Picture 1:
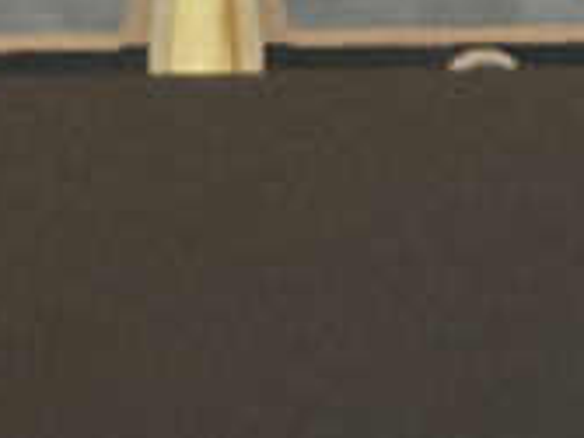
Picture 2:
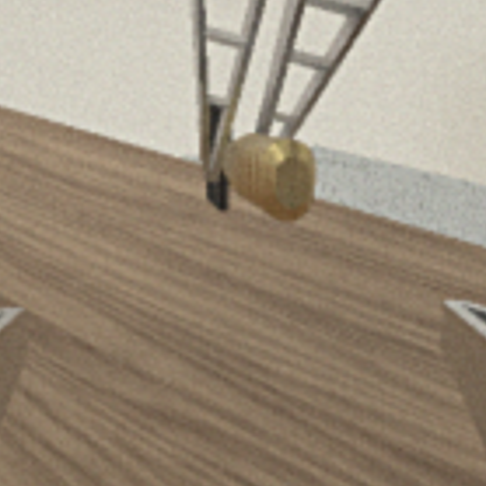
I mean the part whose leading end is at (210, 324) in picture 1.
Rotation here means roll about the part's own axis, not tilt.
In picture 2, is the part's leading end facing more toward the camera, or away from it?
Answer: Toward
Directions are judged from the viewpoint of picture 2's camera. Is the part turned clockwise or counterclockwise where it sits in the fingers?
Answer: Counterclockwise
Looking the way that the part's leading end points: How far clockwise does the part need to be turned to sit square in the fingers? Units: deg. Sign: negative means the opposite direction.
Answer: -12
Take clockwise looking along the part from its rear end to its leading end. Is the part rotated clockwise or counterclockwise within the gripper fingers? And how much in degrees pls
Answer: Clockwise, 12°
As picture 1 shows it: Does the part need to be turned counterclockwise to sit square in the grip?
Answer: Yes
